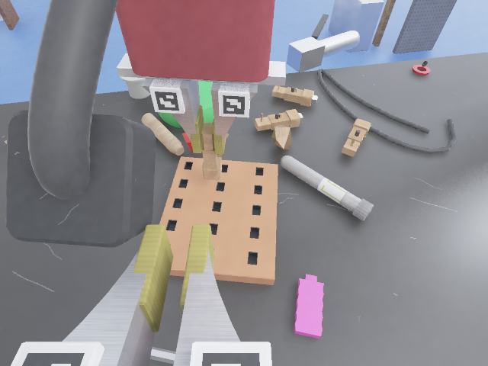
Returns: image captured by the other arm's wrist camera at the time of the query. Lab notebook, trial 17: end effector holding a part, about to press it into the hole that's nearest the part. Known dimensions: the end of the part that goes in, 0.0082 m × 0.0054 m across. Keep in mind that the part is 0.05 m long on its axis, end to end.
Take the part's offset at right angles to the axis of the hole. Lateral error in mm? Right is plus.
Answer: -5 mm
